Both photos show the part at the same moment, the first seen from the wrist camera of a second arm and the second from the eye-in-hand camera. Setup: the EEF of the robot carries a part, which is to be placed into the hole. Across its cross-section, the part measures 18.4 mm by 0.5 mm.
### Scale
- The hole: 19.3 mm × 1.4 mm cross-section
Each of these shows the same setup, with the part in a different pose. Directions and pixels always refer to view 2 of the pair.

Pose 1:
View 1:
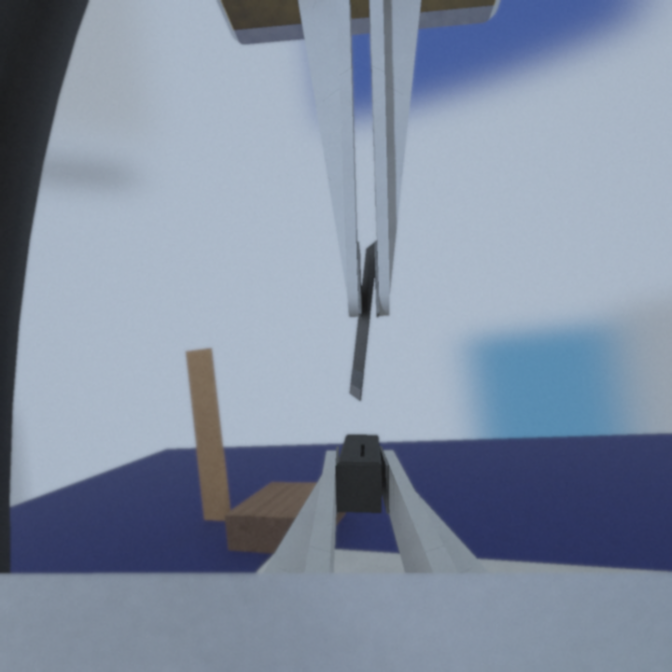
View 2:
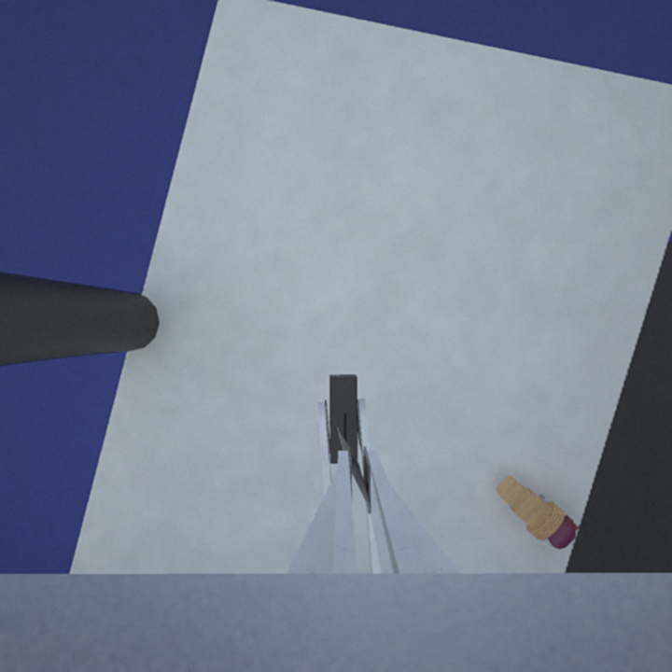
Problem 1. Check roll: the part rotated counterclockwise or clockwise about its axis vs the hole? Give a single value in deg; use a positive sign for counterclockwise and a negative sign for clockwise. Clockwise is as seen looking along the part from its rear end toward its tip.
15
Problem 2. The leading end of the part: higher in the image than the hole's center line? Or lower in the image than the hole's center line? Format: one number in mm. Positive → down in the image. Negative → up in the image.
1.1
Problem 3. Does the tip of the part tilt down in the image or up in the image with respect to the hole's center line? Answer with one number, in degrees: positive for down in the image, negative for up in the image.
-1
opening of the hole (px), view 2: (345, 431)
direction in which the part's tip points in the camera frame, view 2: [-0.13, -0.01, 0.99]

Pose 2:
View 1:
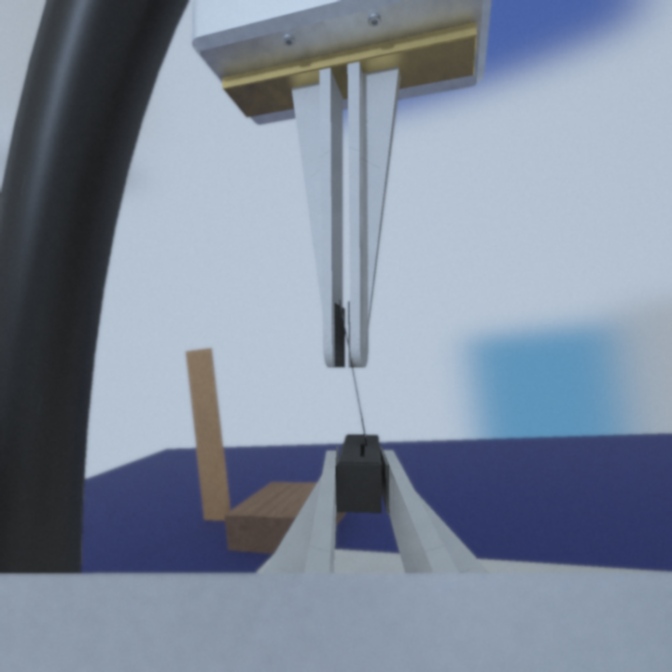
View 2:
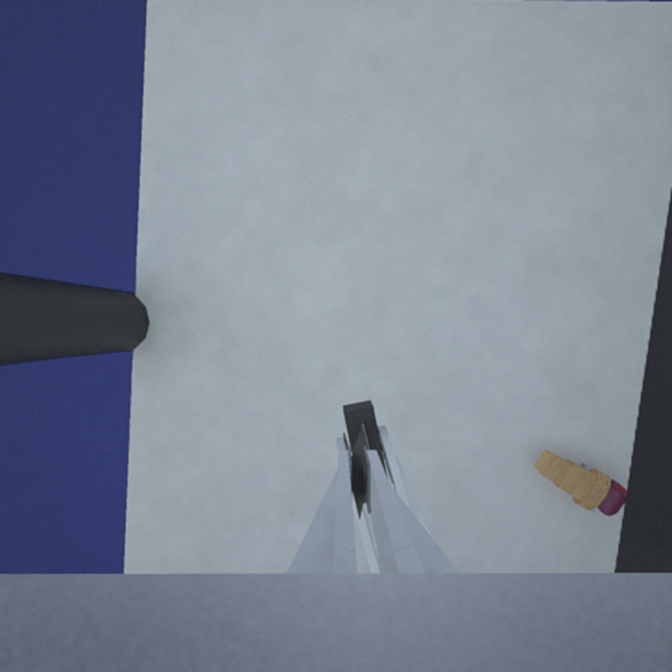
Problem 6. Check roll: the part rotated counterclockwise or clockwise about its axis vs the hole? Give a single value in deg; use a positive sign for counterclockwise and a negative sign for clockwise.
2
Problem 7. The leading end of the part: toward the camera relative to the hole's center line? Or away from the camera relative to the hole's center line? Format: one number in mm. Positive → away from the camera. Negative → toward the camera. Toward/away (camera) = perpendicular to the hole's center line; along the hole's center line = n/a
-13.5
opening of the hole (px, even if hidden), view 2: (371, 467)
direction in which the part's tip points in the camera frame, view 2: [0.17, -0.08, 0.98]

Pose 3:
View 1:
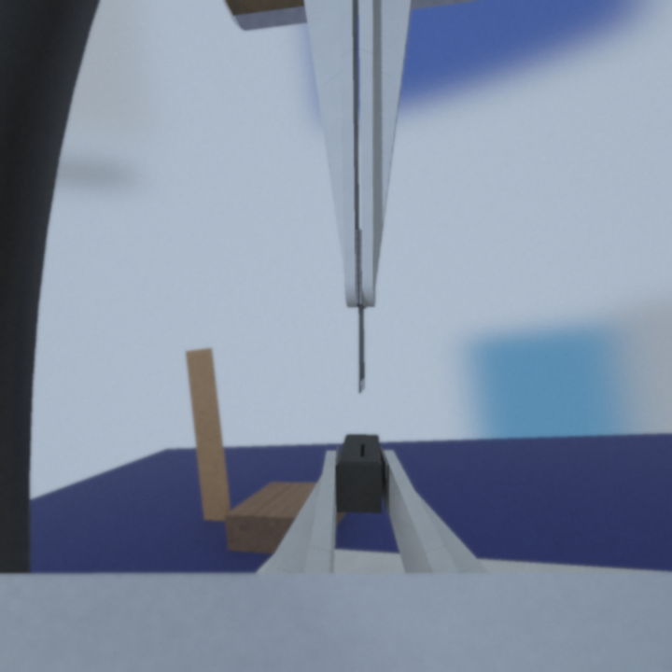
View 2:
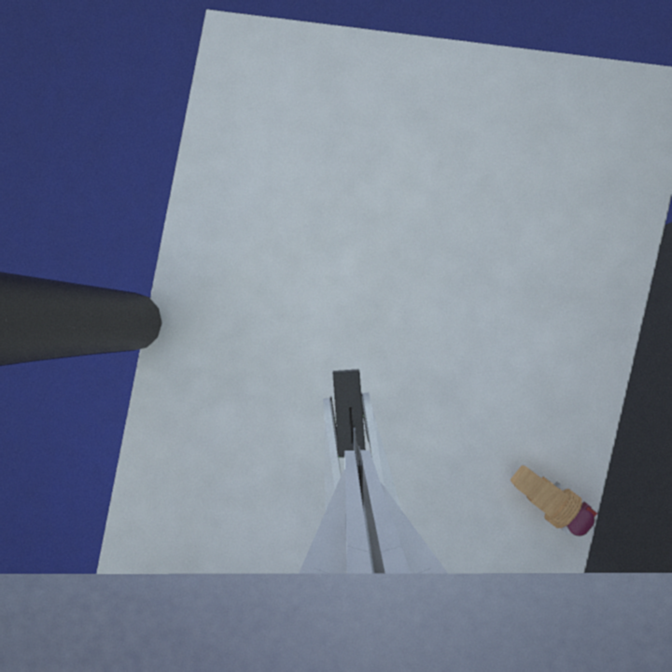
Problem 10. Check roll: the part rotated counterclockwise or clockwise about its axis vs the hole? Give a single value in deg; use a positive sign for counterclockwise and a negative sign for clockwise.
-4
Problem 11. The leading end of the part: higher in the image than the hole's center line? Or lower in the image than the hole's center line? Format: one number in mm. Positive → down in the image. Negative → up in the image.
5.0
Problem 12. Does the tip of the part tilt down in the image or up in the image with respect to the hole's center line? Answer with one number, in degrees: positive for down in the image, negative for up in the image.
0
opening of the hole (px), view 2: (351, 425)
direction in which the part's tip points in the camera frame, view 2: [0.01, 0.01, 1.00]

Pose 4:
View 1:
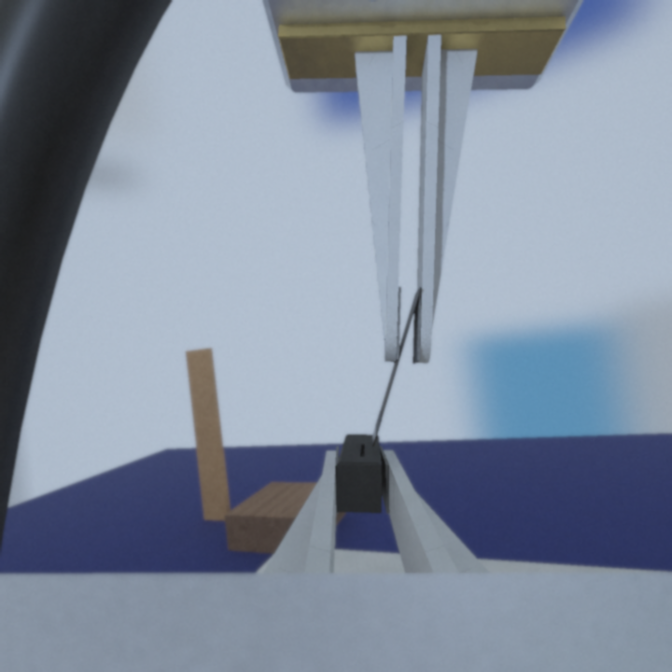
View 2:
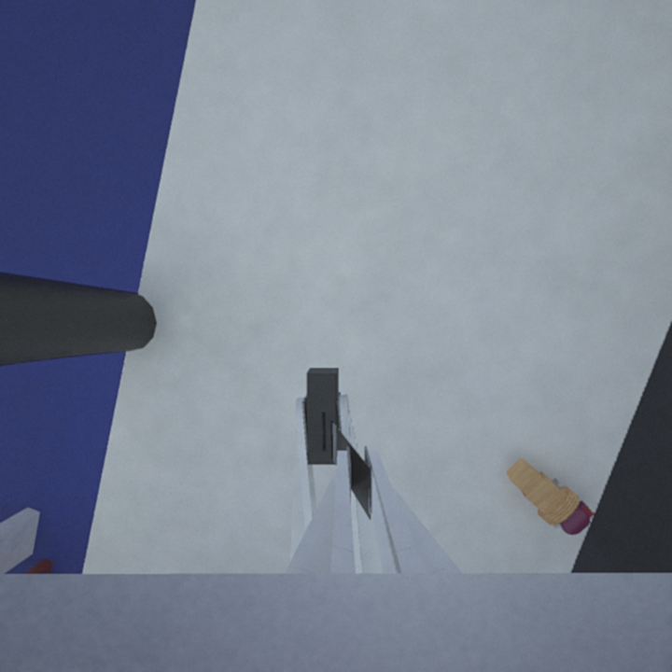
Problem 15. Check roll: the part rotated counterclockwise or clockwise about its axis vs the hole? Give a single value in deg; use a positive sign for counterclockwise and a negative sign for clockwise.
0
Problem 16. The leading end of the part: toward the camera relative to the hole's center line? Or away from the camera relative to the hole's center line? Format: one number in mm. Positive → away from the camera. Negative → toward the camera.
1.4
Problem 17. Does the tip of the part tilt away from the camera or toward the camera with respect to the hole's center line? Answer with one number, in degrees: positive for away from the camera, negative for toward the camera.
4
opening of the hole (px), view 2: (323, 431)
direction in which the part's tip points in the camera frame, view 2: [-0.24, -0.09, 0.97]
